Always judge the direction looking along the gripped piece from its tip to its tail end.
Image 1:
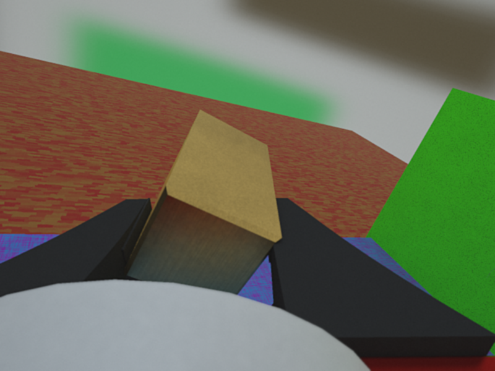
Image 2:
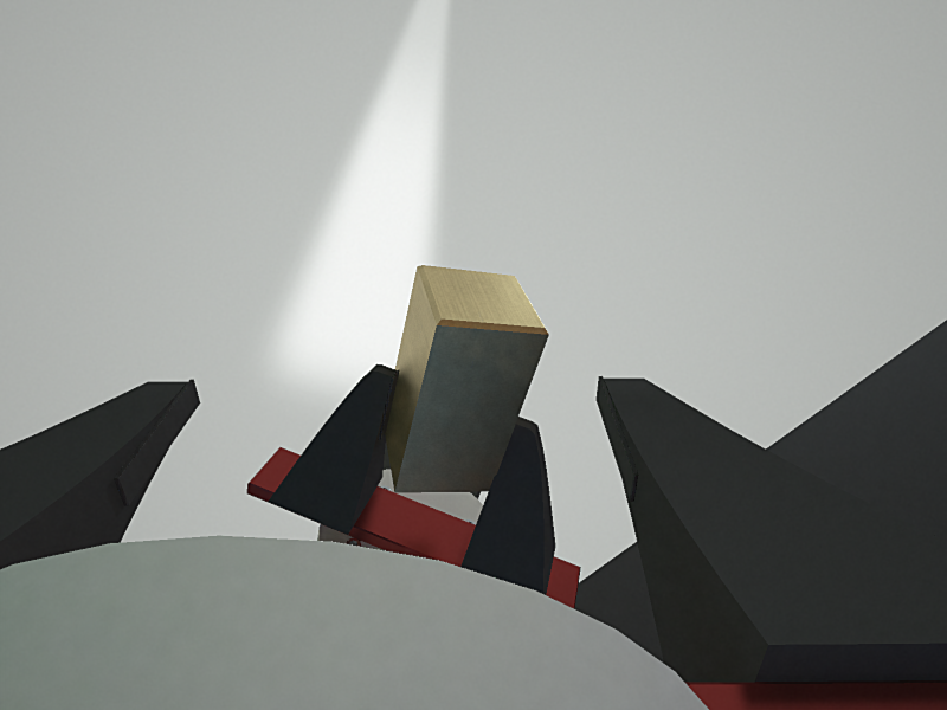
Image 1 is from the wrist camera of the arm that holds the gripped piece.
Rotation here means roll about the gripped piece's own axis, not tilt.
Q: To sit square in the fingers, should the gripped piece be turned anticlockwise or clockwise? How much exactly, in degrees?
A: clockwise, 29.6°
